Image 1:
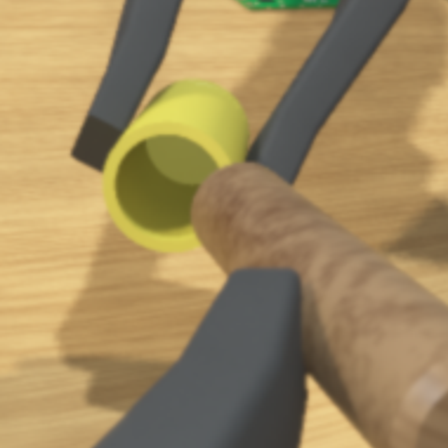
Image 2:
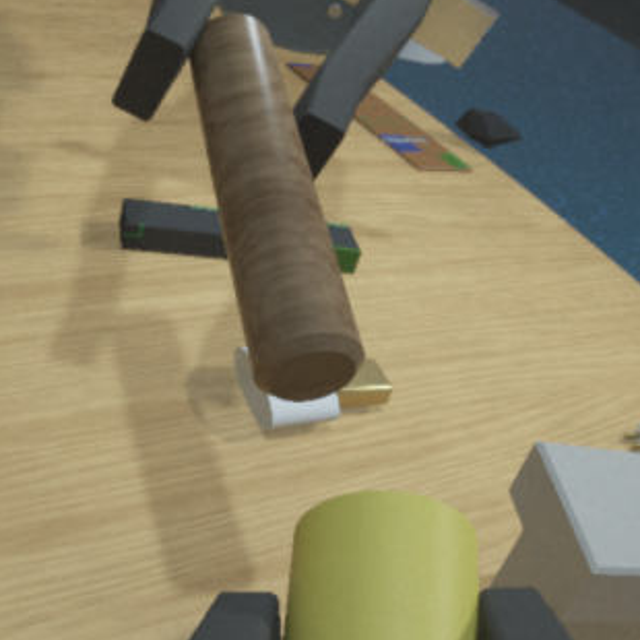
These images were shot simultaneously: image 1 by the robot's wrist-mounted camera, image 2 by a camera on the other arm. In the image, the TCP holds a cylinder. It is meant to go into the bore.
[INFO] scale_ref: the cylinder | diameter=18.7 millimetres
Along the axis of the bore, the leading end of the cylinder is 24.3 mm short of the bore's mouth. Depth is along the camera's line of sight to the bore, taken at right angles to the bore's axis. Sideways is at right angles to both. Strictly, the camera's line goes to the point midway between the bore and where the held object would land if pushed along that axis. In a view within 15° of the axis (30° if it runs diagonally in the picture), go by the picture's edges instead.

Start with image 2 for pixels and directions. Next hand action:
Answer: Swing the cylinder's tail end 17° right and 9° away from the camera, pivoting on its tip. Shift the cylinder 13 mm right and 9 mm away from the camera. Then push it straight in.
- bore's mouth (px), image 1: (168,188)
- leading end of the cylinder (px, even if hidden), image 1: (238,209)
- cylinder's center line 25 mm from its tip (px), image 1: (280,250)
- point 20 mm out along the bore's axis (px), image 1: (155,217)
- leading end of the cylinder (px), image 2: (312,377)
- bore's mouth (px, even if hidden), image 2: (385,542)
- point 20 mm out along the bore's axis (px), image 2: (389,440)
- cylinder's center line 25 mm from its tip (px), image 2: (282,261)
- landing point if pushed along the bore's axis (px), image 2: (298,502)
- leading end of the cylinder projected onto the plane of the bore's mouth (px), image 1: (245,174)
